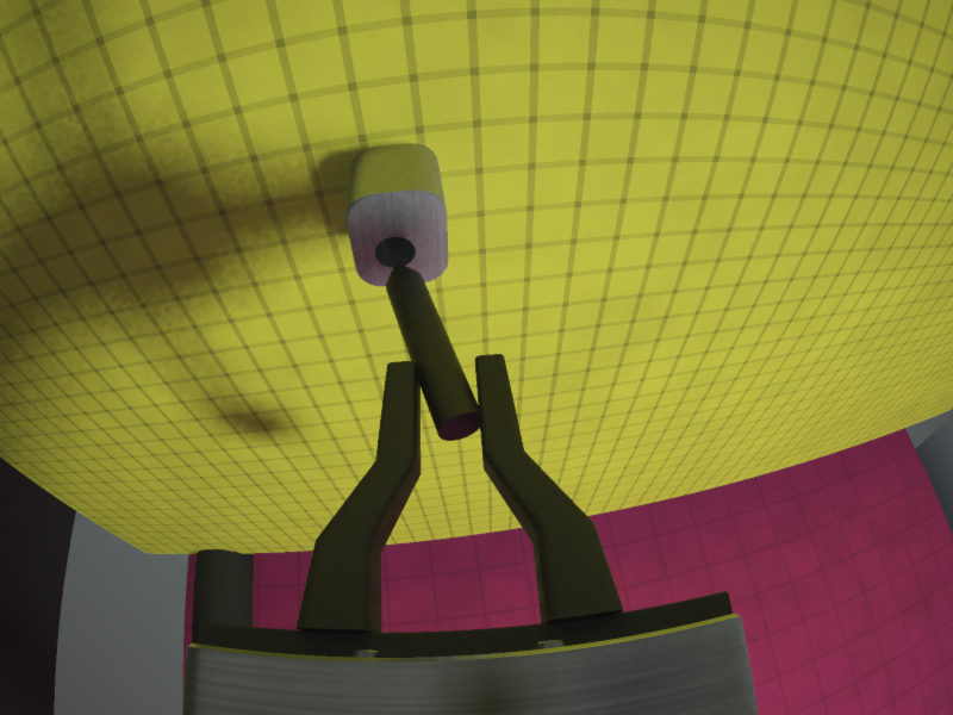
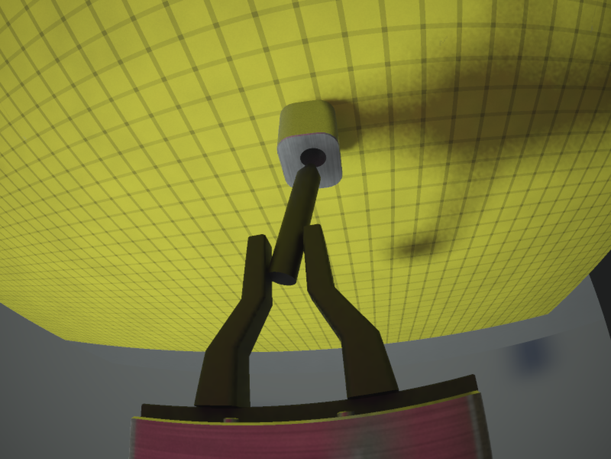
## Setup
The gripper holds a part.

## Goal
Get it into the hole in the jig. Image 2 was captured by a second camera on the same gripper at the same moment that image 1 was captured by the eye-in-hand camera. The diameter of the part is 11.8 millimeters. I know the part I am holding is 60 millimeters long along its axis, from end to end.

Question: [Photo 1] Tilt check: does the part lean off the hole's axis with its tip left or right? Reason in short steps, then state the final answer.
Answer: Tip at [398, 269]
50 mm back along its center line: [448, 394]
If it were straight, that would be at [407, 404]
The difference has a component of 41.2 px right
At about 3.96 px/mm, that's 41.2 / 3.96 = 10.4 mm
Its back end leans asin(10.4 / 50) = 12° that way, so its tip points left
Answer: left
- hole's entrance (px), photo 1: [395, 252]
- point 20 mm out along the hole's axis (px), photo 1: [397, 296]
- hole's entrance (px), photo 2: [313, 158]
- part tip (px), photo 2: [311, 166]
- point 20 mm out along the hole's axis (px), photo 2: [314, 186]
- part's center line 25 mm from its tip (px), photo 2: [300, 206]
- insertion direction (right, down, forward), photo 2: [0.01, -0.80, 0.60]
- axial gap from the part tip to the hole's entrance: 7.2 mm
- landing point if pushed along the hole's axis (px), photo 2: [311, 156]
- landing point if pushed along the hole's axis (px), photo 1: [398, 255]
